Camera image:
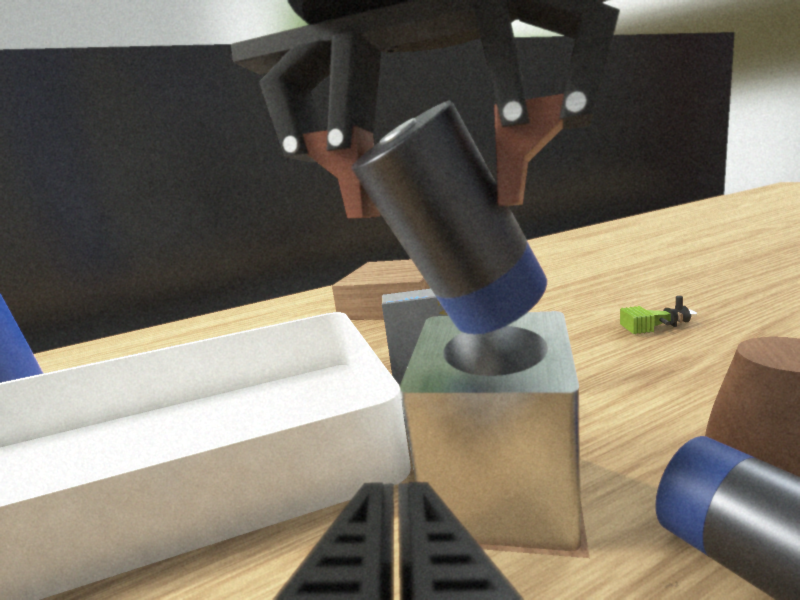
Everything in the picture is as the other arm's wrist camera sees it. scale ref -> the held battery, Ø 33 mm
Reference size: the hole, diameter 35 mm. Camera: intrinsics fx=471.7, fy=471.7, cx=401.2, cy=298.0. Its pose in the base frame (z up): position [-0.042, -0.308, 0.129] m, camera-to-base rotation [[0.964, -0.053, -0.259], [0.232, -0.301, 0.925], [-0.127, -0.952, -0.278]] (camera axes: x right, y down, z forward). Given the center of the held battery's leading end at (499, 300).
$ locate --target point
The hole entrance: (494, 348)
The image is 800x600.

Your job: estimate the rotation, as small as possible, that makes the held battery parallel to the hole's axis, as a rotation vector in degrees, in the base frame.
[-9, 22, 2]
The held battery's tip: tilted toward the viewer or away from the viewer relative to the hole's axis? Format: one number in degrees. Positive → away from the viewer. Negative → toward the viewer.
8
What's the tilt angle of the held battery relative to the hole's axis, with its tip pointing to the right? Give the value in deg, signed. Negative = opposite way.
23
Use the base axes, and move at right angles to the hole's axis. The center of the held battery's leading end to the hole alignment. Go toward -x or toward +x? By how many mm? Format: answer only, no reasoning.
3 mm -x
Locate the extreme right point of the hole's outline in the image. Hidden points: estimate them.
(547, 345)
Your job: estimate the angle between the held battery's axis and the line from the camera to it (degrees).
61
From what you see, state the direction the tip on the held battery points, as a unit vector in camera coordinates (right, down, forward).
[0.53, 0.76, 0.37]
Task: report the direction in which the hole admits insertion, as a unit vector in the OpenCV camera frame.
[0.15, 0.92, 0.37]
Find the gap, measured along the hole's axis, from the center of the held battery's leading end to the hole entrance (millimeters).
18
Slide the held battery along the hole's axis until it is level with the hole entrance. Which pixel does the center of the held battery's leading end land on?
(503, 348)
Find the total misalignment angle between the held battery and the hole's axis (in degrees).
24
